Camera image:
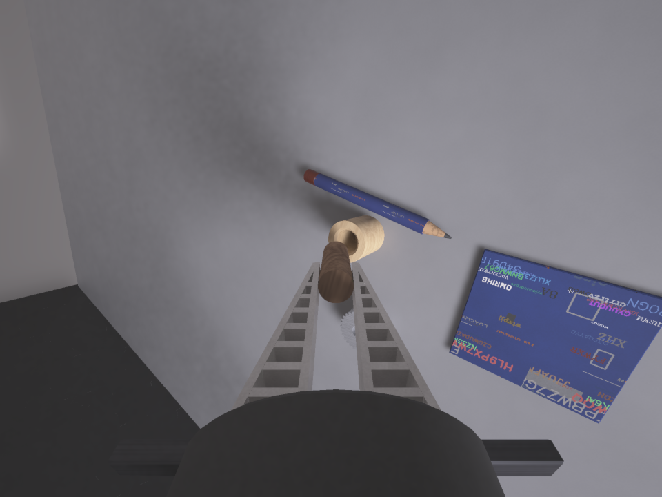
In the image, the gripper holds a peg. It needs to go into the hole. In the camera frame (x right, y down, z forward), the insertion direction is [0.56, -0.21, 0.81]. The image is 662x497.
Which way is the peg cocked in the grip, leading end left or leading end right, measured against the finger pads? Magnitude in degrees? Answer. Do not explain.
0°

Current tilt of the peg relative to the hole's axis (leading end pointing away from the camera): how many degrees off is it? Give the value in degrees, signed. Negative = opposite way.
31

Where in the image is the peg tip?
(335,253)

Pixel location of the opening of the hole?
(345,241)

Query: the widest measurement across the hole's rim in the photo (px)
24

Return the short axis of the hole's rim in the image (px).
20

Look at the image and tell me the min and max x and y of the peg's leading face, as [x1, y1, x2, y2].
[323, 241, 348, 265]

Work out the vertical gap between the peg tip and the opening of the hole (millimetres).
15.2

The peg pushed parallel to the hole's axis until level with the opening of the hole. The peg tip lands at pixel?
(346,248)

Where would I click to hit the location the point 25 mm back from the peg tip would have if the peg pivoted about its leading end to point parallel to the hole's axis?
(314,261)

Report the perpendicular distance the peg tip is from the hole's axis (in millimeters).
5.6
